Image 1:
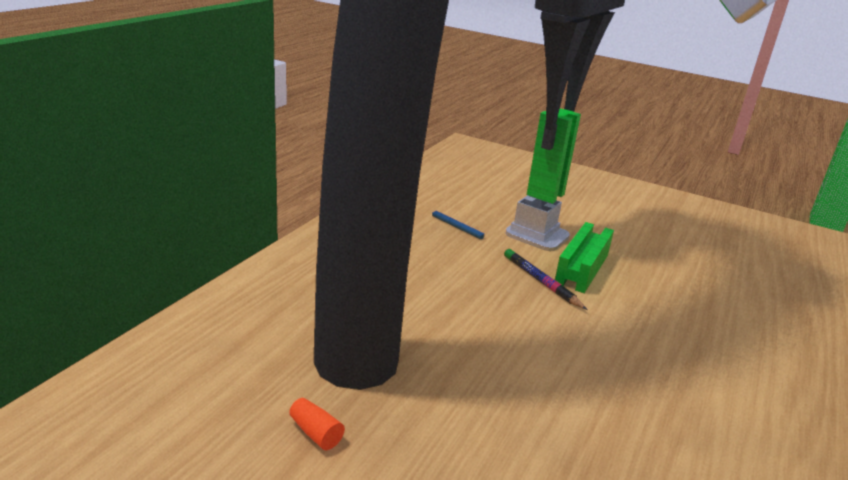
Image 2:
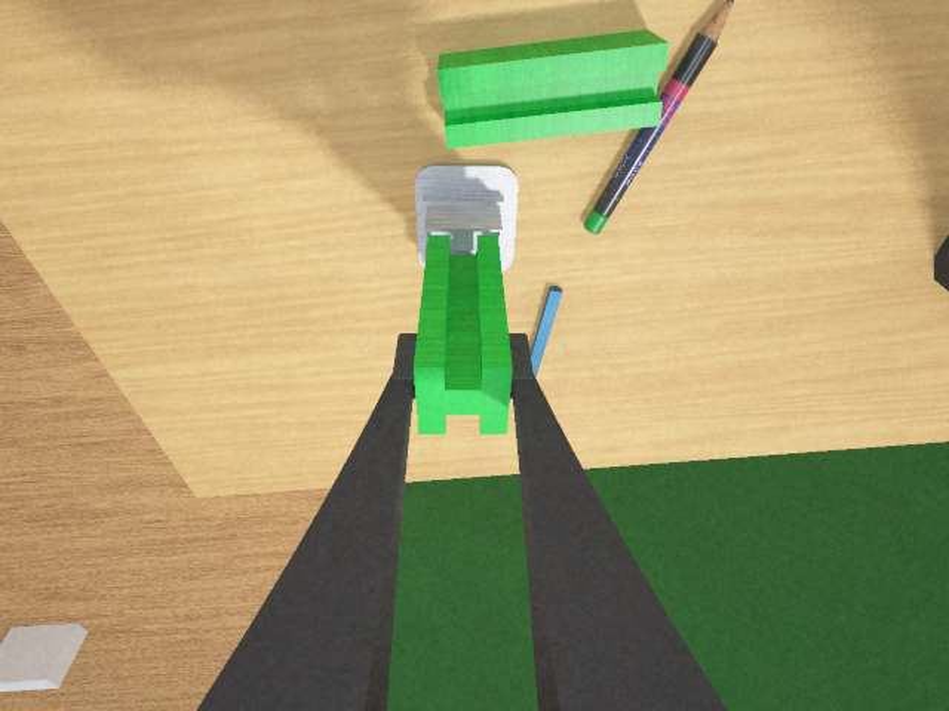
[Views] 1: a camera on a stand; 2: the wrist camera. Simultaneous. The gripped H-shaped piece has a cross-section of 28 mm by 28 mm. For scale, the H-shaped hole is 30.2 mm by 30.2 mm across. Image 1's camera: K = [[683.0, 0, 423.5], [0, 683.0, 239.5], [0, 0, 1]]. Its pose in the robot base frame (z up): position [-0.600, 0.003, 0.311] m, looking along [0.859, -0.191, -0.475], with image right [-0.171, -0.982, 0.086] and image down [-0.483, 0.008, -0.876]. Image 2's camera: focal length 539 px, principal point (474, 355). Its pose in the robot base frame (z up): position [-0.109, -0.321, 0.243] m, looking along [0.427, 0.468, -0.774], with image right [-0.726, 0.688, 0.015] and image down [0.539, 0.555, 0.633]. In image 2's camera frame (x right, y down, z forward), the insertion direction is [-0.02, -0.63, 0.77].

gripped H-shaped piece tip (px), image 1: (545, 194)
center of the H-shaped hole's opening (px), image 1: (539, 201)
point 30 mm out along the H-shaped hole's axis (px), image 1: (545, 173)
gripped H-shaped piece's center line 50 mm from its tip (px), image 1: (554, 146)
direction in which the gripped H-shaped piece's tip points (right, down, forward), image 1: [-0.09, 0.88, 0.48]
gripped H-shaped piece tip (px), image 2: (463, 265)
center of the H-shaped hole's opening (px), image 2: (463, 263)
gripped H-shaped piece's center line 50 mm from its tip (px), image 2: (463, 338)
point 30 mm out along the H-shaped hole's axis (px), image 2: (463, 302)
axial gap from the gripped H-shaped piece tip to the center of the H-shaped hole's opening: 9.1 mm
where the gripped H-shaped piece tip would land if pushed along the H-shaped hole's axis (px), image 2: (463, 254)
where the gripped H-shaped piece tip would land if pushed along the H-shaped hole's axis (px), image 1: (543, 203)
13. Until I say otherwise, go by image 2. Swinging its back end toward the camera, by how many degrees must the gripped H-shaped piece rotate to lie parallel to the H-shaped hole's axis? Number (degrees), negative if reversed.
0
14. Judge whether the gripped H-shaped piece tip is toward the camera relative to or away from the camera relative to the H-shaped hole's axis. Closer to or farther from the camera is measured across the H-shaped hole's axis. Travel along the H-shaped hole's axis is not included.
toward
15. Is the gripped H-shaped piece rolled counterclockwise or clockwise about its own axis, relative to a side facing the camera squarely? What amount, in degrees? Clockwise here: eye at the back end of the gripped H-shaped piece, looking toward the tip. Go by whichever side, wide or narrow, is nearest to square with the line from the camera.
0°
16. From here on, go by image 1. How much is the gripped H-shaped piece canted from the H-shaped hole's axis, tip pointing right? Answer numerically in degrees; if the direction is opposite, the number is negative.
0
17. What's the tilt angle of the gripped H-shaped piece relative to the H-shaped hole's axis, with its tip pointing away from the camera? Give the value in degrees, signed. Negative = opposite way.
0
